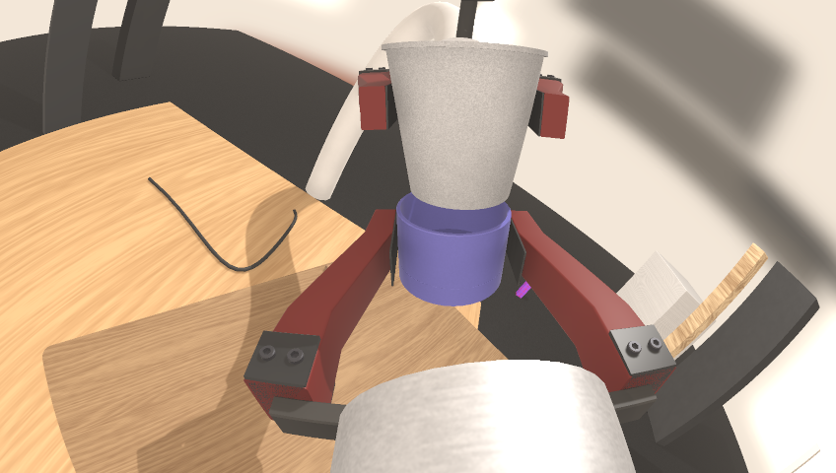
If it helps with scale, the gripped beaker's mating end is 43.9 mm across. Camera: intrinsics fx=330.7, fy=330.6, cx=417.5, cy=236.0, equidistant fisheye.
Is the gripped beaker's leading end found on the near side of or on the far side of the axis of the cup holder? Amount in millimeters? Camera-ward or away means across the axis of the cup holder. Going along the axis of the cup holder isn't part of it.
5 mm to the far side
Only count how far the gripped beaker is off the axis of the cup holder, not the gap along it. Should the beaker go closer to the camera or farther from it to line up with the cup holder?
Closer
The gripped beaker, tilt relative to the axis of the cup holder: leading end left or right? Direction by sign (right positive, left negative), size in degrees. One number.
0
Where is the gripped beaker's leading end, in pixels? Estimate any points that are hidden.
x=460, y=188
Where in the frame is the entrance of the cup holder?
x=454, y=206
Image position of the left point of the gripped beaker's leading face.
x=411, y=185
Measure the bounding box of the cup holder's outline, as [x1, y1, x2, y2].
[400, 186, 507, 233]
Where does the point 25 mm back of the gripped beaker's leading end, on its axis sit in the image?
x=462, y=133
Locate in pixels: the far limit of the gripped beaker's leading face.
x=460, y=171
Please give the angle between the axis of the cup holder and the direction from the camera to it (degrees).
65
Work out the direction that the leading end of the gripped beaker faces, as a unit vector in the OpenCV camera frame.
[0.01, 0.86, 0.51]
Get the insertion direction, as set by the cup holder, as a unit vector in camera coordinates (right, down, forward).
[0.01, 0.86, 0.51]
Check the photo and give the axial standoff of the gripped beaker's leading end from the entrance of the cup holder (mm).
7
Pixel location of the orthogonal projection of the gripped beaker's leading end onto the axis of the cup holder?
x=454, y=191
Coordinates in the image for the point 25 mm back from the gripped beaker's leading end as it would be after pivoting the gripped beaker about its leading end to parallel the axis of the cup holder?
x=462, y=133
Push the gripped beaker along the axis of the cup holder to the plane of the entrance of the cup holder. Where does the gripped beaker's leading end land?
x=459, y=202
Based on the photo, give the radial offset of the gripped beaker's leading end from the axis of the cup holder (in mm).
5
